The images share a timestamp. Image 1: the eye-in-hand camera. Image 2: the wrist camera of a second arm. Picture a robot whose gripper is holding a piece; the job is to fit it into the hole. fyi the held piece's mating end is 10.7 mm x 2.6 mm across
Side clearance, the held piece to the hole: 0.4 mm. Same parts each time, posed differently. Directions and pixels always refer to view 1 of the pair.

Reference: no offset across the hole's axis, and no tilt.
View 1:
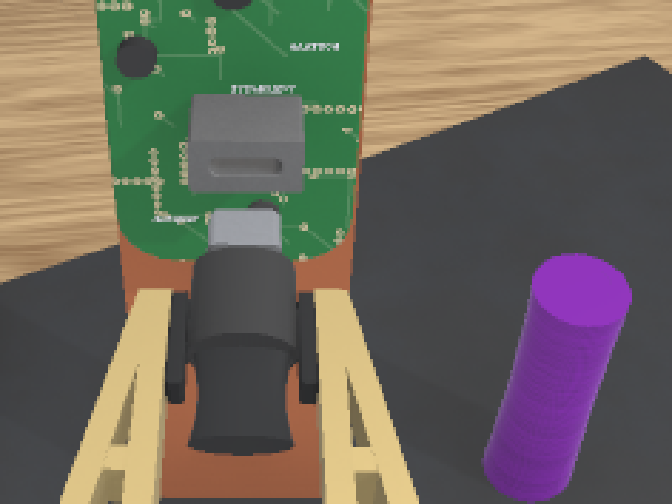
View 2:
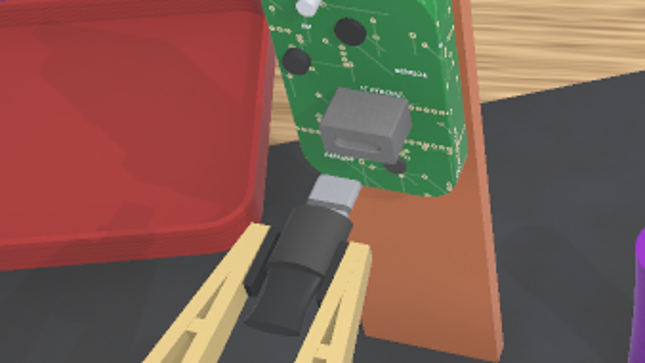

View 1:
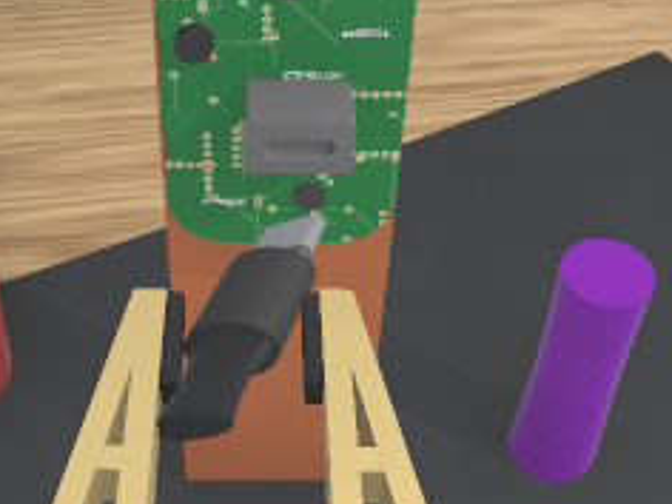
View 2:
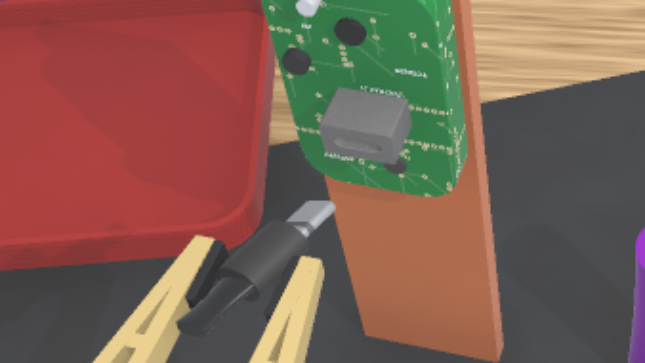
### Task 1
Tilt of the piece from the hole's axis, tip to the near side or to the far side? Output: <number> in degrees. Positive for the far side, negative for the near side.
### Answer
5.3

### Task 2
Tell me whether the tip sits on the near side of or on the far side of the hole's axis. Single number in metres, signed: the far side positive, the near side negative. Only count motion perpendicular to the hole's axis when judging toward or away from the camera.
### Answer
-0.001

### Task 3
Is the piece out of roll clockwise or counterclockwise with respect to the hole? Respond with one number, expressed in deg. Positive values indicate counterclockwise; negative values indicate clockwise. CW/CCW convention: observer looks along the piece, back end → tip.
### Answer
31.3

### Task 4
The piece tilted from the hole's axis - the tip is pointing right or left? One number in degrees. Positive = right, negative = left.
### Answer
18.9
